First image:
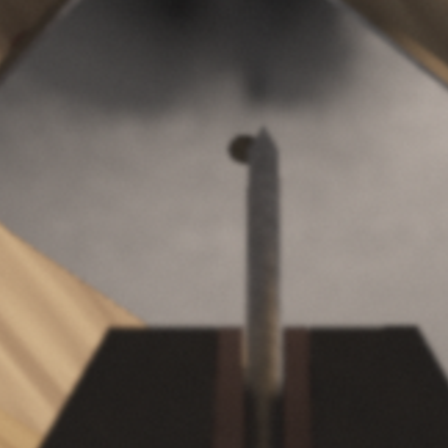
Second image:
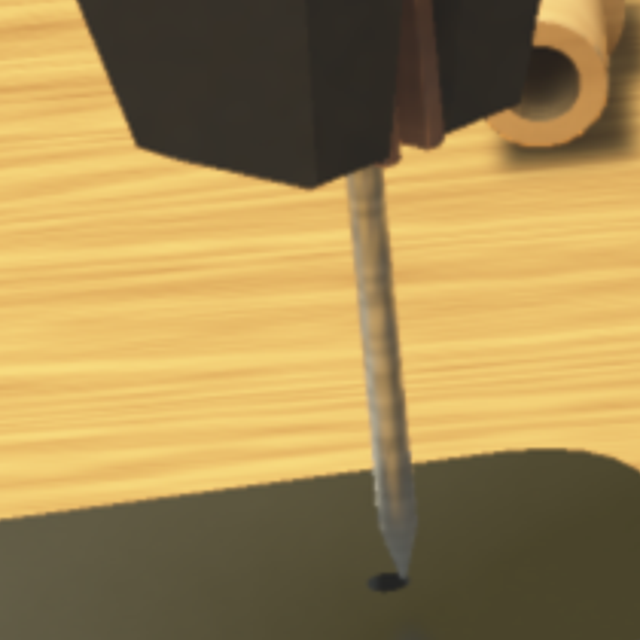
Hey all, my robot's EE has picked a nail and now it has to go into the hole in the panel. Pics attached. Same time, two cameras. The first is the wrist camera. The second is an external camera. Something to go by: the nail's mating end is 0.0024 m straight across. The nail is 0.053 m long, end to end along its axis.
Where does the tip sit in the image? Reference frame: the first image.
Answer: (263, 128)

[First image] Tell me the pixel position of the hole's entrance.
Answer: (244, 149)

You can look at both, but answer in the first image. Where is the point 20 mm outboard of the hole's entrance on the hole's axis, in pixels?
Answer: (256, 311)

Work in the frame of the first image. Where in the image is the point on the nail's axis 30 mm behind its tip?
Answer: (263, 405)

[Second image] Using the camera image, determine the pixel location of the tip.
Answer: (403, 577)

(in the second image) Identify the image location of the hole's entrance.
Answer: (388, 582)

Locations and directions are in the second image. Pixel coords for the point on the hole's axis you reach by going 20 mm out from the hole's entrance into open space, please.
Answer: (352, 290)

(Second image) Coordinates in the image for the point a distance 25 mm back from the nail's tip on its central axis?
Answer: (366, 198)

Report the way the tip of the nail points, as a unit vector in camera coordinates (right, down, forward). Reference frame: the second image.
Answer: [0.11, 0.96, 0.25]

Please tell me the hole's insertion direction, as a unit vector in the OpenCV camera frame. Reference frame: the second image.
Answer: [0.14, 0.94, 0.30]

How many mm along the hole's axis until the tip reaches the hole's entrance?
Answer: 2 mm

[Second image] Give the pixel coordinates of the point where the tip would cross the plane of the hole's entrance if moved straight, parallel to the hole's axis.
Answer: (406, 601)

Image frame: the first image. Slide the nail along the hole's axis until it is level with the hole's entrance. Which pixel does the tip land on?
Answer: (262, 117)

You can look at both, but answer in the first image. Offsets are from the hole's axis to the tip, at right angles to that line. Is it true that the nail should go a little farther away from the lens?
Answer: Yes

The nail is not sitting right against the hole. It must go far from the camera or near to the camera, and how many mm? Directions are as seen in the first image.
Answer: Far from the camera, by 3 mm.

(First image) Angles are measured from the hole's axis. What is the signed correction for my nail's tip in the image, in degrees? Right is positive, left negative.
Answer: -3°

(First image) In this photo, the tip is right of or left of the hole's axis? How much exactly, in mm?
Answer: Right, 2 mm

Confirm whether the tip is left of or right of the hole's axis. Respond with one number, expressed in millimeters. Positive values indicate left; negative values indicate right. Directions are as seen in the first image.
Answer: -2

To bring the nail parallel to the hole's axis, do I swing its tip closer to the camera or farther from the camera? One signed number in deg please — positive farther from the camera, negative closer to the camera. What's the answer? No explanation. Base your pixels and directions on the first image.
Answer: 1

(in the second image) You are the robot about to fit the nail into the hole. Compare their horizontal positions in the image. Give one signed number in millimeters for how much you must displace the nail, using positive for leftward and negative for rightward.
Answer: +1 mm

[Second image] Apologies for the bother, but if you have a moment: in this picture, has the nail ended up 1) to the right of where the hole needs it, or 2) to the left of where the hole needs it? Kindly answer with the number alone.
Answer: 1

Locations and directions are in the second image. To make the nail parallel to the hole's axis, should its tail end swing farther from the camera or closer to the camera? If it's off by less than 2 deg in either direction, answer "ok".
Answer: Closer

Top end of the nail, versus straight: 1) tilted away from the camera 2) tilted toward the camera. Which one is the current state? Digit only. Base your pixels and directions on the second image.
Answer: 1
